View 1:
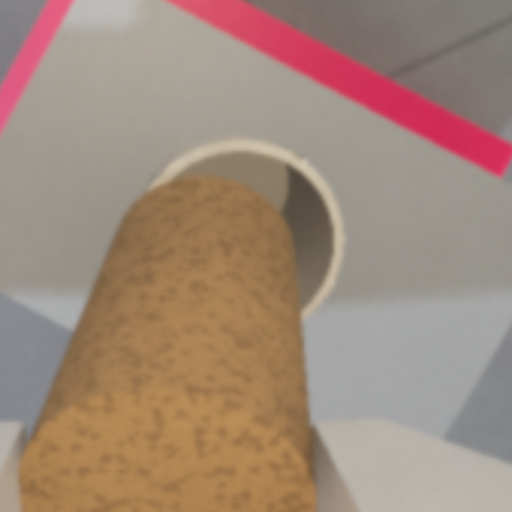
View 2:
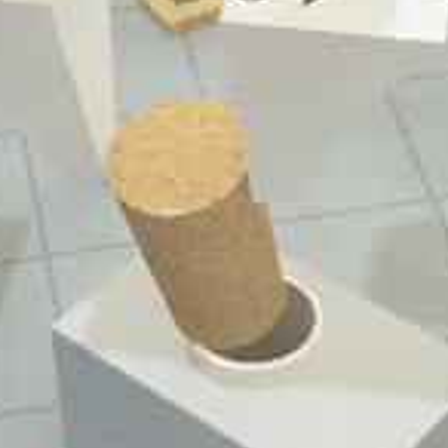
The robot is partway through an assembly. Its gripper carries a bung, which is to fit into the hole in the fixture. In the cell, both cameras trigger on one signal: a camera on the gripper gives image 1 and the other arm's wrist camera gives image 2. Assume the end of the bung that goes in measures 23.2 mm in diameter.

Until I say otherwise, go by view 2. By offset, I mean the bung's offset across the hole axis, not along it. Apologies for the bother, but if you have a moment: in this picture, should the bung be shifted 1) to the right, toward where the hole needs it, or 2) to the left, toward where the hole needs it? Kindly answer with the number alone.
1
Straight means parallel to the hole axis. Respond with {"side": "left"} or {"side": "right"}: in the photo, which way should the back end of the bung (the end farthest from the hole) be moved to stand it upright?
{"side": "right"}
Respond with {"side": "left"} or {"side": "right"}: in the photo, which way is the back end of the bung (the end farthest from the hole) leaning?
{"side": "left"}
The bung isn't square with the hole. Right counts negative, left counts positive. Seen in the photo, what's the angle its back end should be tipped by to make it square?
-10°
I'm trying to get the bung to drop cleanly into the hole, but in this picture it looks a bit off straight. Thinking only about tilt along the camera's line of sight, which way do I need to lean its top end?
Away from the camera
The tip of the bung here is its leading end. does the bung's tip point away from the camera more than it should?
yes
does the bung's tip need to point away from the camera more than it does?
no
